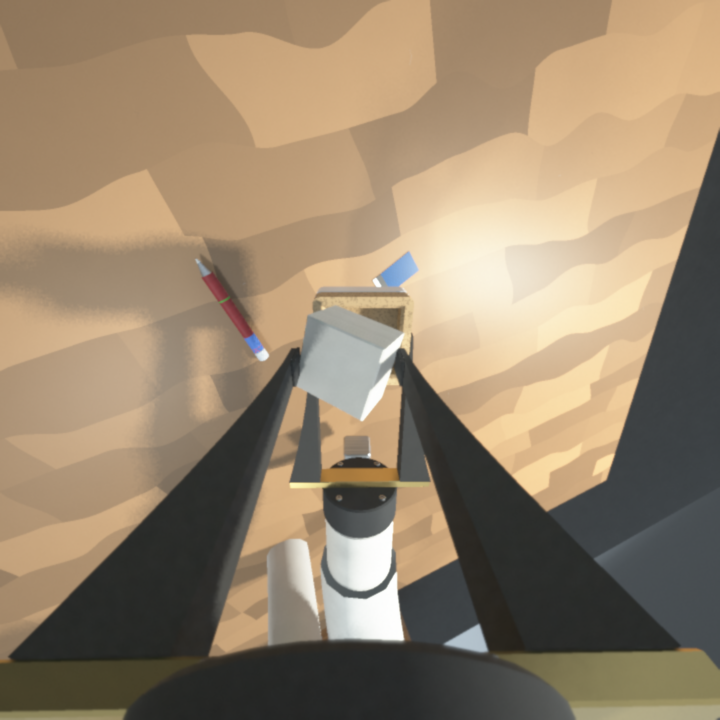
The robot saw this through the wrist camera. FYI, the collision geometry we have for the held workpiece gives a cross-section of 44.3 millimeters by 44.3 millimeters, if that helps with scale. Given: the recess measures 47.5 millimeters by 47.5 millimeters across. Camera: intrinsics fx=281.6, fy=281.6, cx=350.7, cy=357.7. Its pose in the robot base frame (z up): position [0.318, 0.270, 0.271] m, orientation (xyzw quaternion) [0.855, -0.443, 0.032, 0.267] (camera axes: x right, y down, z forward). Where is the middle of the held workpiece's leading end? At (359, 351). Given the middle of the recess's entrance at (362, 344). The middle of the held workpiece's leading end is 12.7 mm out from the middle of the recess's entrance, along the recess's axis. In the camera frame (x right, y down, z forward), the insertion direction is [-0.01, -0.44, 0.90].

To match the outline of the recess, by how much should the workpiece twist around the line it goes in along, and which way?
Anticlockwise, 14°.
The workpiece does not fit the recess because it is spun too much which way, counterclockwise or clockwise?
clockwise
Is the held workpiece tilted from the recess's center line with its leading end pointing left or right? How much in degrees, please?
right, 27 deg
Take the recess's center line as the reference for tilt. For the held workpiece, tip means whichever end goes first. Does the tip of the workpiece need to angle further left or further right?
Further left
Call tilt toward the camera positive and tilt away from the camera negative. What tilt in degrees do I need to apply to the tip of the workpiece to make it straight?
+8°
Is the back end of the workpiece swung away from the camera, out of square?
No
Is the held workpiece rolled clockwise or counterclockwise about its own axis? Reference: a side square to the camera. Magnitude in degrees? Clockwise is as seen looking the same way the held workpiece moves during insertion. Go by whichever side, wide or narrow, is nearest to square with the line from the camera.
counterclockwise, 34 deg
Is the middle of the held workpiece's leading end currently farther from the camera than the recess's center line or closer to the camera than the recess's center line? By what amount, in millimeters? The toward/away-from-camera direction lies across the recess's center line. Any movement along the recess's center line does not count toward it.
closer, 1.0 mm
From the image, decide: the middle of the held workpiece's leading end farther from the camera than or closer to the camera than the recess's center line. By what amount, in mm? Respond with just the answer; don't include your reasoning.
closer, 1.0 mm
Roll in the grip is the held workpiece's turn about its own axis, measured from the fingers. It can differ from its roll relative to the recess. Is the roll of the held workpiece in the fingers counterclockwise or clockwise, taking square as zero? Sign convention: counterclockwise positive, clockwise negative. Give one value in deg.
-15
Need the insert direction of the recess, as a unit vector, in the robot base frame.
[0.17, -0.22, -0.96]
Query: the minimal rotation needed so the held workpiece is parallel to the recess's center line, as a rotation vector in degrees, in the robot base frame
[24, 14, 1]
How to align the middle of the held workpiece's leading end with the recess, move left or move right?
right
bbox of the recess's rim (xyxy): [324, 308, 401, 376]
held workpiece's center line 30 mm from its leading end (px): (335, 369)
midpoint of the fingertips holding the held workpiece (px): (347, 358)
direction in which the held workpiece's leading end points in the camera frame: [0.45, -0.33, 0.83]
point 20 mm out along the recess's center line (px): (364, 357)
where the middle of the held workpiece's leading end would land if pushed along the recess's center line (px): (358, 343)
